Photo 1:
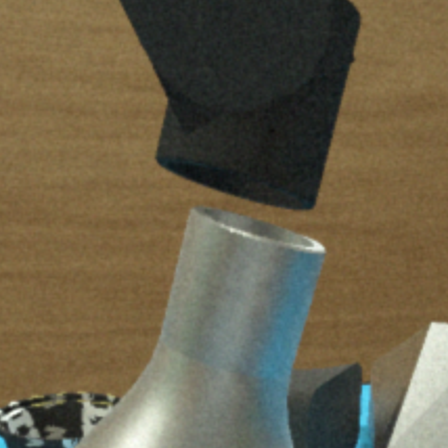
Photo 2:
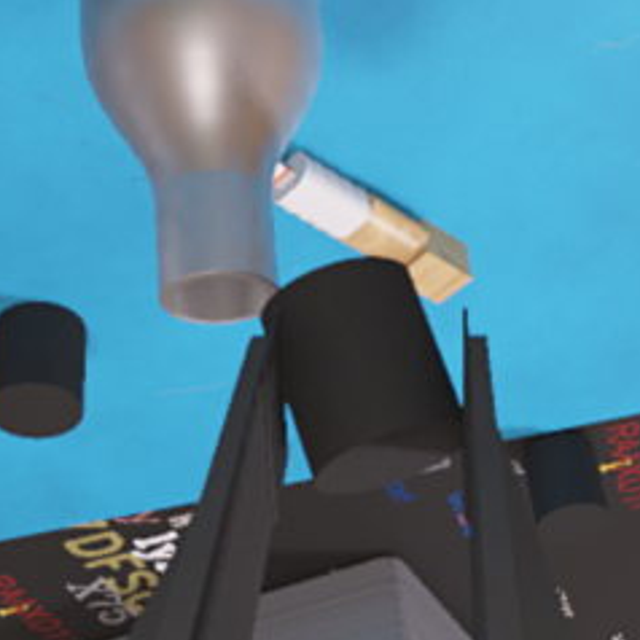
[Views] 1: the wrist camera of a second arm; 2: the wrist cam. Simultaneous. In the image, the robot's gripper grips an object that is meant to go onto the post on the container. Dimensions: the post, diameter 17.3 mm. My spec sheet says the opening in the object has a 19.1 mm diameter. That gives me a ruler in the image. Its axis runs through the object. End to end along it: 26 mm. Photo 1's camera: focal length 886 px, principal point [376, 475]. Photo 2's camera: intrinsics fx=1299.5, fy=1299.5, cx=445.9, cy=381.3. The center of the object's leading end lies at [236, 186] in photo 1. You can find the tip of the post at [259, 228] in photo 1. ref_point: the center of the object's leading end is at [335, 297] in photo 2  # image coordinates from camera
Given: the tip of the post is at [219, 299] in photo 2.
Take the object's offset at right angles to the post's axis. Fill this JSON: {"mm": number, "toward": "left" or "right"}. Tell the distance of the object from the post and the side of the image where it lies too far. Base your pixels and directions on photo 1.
{"mm": 4.3, "toward": "left"}
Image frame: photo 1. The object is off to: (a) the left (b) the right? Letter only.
a
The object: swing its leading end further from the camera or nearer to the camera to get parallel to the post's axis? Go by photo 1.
further
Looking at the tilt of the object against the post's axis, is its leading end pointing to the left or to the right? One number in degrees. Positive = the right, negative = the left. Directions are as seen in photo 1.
1
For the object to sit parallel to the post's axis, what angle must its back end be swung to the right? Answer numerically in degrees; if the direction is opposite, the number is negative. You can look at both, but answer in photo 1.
1
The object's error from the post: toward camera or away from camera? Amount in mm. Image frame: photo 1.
Away from camera, 16.2 mm.
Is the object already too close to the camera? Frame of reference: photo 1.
No
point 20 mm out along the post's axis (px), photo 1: [304, 59]
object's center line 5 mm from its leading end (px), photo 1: [244, 149]
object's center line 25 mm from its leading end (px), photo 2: [391, 454]
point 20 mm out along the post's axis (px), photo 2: [228, 429]
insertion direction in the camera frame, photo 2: [-0.12, -0.92, 0.37]
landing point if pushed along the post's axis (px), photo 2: [333, 281]
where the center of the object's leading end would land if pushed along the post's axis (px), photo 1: [231, 204]
